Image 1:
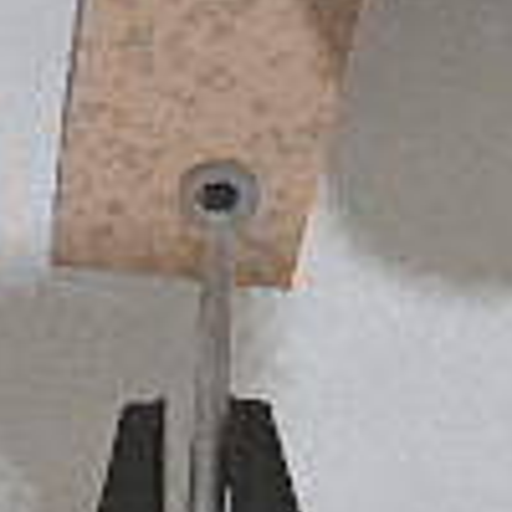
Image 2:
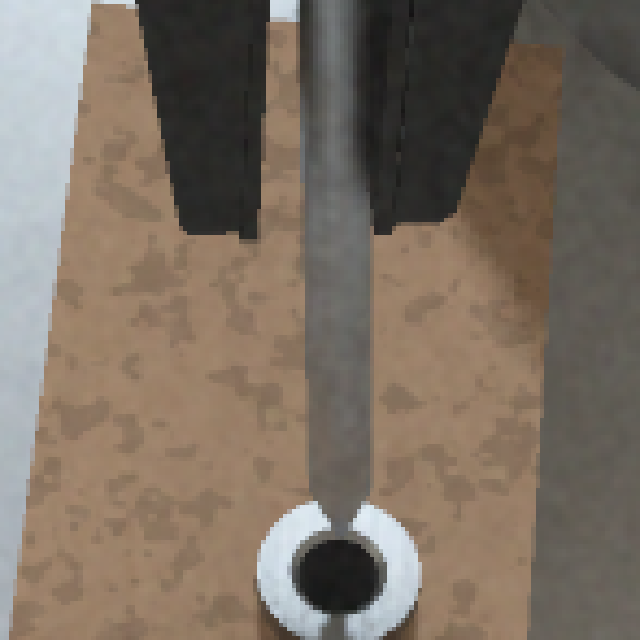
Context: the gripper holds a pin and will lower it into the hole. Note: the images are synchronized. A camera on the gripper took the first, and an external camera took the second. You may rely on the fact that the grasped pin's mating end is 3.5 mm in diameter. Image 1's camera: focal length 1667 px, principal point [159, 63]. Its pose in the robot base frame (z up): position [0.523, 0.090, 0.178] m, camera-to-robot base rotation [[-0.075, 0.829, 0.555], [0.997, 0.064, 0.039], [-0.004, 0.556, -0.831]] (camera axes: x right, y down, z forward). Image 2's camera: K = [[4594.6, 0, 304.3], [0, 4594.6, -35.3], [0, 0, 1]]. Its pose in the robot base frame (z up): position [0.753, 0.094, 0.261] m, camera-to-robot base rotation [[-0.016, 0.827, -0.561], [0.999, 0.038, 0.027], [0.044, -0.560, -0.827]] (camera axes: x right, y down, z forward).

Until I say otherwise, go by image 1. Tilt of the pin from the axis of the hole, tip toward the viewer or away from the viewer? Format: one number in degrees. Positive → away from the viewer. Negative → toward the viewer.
4
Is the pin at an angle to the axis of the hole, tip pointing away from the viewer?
Yes
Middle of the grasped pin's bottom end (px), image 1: [219, 212]
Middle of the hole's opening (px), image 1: [218, 201]
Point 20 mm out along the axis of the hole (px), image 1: [223, 324]
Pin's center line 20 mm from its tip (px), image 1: [214, 328]
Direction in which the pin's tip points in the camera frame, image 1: [0.06, -0.49, 0.87]
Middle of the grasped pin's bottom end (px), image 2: [340, 533]
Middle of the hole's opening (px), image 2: [338, 571]
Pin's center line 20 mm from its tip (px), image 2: [338, 330]
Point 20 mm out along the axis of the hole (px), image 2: [358, 396]
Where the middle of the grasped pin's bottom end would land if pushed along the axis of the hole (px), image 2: [338, 558]
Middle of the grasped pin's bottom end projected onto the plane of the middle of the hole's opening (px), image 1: [219, 195]
